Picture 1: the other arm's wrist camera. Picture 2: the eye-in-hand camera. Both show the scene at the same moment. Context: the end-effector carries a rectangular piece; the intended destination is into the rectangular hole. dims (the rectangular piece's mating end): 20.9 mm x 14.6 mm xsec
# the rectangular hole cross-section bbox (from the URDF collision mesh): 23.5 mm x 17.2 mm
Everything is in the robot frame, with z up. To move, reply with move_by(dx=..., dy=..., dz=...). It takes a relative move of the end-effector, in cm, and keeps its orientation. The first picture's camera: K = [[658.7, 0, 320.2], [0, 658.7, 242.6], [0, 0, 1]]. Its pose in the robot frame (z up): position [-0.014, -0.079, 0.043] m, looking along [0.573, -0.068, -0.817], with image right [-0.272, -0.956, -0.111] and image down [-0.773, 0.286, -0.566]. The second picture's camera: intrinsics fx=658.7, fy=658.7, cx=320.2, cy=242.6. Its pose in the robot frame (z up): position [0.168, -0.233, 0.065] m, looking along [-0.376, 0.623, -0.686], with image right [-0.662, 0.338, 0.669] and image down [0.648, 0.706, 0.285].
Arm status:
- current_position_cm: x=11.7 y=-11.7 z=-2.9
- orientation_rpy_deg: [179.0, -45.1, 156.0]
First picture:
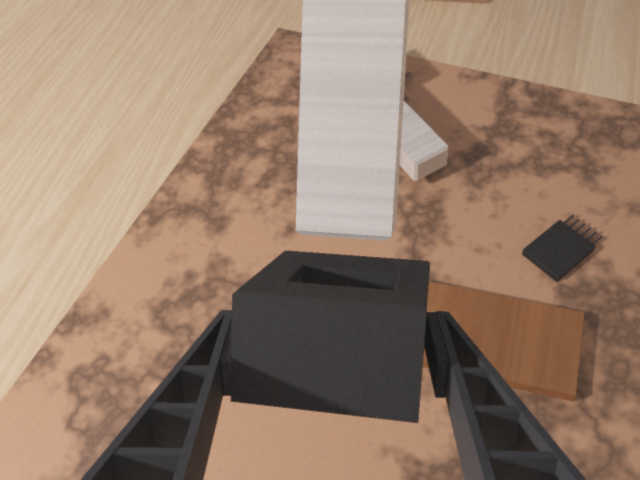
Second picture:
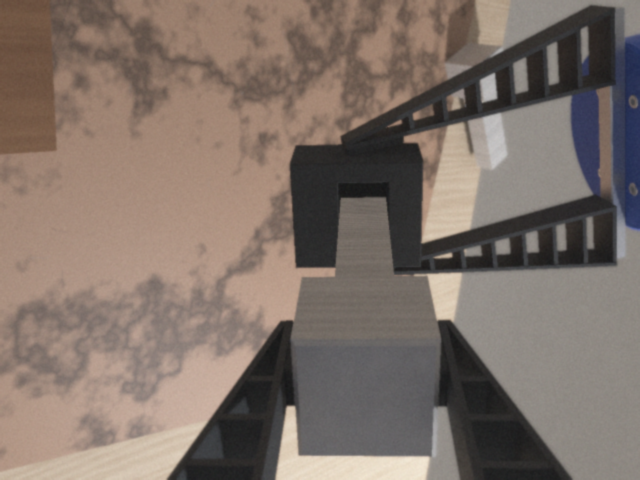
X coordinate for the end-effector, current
11.7 cm
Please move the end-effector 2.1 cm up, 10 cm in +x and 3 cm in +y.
move_by(dx=10.0, dy=3.0, dz=2.1)
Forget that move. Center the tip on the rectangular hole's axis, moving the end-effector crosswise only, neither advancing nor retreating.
move_by(dx=0.0, dy=0.0, dz=0.0)
